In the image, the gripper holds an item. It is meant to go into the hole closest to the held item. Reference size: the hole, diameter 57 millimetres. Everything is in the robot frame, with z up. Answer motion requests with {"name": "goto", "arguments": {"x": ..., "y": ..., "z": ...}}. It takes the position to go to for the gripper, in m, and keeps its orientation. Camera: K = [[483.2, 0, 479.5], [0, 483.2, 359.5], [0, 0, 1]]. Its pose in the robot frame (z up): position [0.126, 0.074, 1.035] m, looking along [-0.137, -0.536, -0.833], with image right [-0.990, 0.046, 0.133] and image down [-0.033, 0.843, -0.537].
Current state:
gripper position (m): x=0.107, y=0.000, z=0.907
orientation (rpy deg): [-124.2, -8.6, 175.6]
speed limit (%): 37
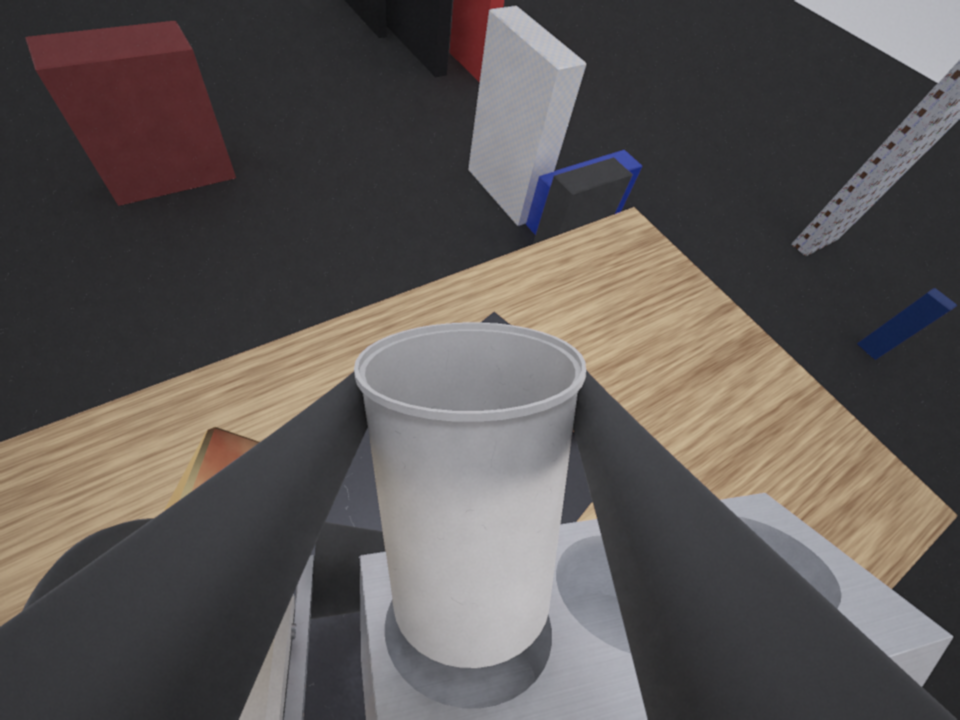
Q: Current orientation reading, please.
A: [-124.2, -8.6, 175.6]
